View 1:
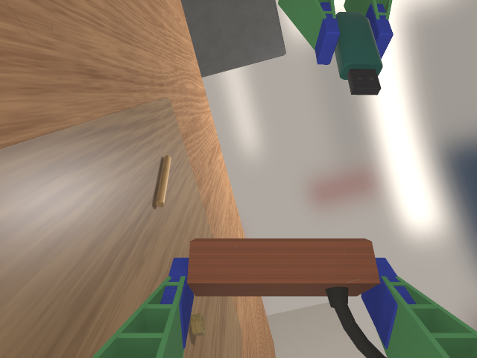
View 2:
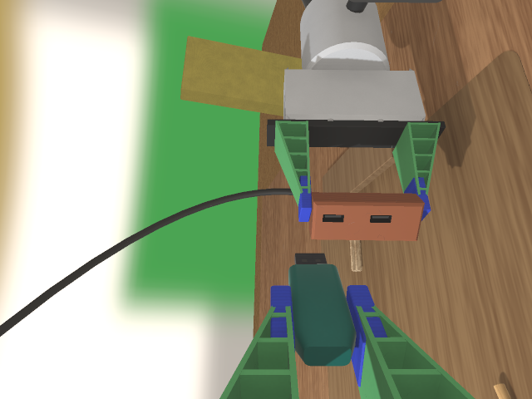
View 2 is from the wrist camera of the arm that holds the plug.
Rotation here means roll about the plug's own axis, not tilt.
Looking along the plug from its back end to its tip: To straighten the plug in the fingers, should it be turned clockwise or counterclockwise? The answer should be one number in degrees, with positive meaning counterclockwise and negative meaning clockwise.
0
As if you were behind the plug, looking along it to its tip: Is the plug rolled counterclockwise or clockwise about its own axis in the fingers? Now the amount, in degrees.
0 deg
